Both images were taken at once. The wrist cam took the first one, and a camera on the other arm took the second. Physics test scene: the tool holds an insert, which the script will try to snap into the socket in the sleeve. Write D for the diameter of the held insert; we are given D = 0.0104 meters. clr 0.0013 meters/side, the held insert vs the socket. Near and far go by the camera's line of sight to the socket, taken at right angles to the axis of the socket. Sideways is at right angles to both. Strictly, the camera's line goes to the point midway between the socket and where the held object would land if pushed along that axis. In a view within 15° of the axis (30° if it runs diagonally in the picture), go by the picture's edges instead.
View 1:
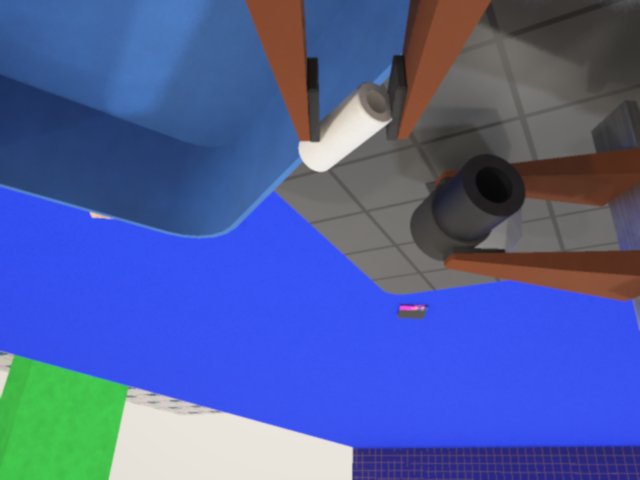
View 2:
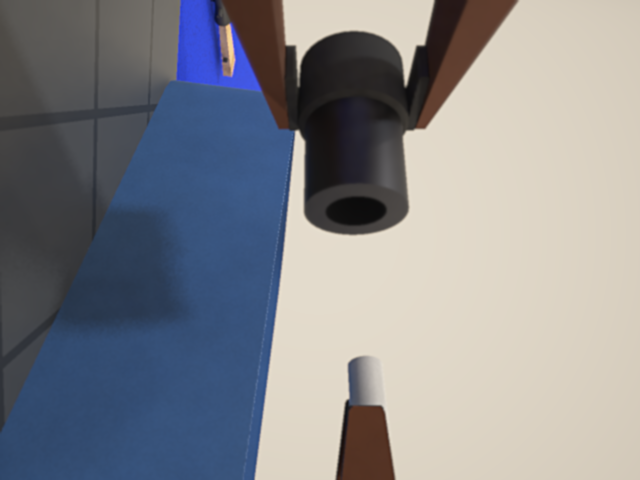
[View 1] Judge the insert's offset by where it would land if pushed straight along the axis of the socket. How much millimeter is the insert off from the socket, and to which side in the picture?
44.7 mm to the left
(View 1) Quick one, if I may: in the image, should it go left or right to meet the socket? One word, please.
right
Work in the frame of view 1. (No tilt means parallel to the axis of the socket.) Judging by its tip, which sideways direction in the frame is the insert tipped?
Left
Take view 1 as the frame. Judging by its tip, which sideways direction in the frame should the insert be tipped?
Right
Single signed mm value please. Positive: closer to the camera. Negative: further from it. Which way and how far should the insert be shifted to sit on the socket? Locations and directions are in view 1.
-43.4
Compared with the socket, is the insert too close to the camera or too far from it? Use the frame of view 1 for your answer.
Too close
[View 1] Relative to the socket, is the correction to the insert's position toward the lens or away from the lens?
Away from the lens
